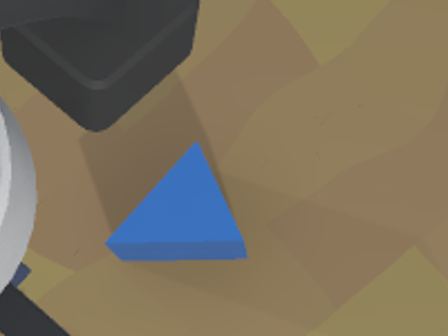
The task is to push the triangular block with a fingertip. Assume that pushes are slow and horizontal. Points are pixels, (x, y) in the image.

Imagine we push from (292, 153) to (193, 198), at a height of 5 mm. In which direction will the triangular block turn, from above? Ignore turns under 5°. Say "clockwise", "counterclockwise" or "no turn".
counterclockwise
